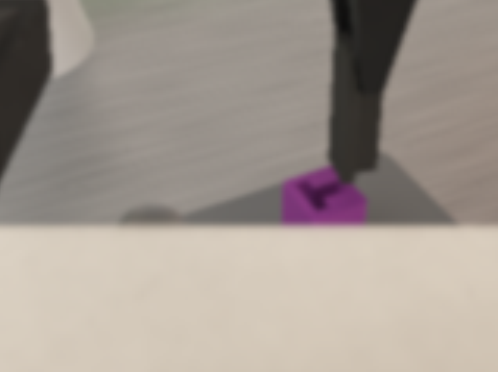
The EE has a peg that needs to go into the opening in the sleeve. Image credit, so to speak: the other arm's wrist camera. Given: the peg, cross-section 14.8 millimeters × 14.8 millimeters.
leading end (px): x=354, y=170
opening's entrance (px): x=324, y=191
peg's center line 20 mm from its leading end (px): x=357, y=123
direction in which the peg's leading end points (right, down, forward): [0.01, 0.89, 0.46]
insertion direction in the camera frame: [0.00, 0.87, 0.49]
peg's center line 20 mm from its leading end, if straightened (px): x=358, y=124
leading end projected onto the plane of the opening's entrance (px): x=353, y=180
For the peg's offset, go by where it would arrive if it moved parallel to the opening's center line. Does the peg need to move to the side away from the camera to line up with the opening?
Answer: No
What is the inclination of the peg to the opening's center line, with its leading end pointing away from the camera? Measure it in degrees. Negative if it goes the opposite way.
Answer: -2
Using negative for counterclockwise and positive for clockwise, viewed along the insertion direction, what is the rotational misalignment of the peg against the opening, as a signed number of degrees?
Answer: +12°
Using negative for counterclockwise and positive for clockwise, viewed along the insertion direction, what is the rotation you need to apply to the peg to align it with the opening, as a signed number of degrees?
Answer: -12°
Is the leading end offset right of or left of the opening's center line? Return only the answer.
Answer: right
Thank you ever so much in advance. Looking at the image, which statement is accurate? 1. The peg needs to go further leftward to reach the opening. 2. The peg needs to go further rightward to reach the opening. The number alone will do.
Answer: 1
